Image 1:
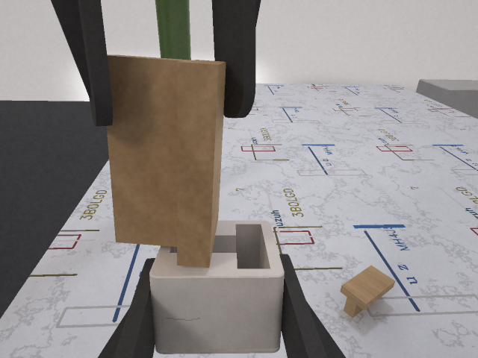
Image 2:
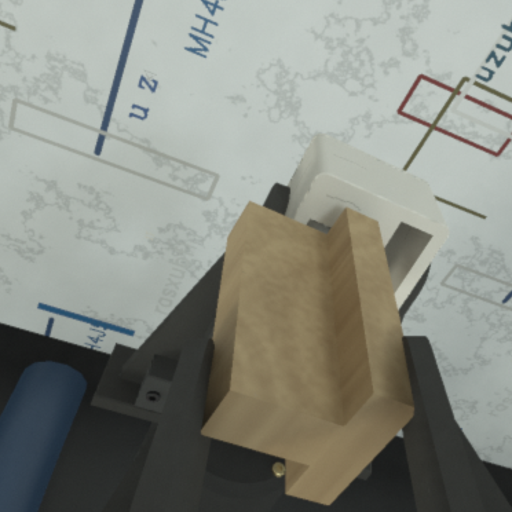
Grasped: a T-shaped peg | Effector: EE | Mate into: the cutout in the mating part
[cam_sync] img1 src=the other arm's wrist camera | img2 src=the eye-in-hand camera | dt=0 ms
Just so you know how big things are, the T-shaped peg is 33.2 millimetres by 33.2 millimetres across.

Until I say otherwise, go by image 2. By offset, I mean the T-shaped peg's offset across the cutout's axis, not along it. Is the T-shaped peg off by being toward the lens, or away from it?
Toward the lens, 8.9 mm.

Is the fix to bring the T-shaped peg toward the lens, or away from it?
Away from the lens, 8.9 mm.

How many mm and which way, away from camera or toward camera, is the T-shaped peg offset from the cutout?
8.9 mm toward the camera.

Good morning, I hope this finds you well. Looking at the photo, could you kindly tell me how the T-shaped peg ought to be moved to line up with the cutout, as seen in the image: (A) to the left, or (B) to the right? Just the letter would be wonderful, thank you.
B

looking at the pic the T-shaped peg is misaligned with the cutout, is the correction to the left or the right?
to the right

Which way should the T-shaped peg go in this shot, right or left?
It should go right.

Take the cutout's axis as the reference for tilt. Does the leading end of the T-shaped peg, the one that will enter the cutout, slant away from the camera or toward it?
toward

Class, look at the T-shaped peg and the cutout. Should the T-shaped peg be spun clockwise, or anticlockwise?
anticlockwise
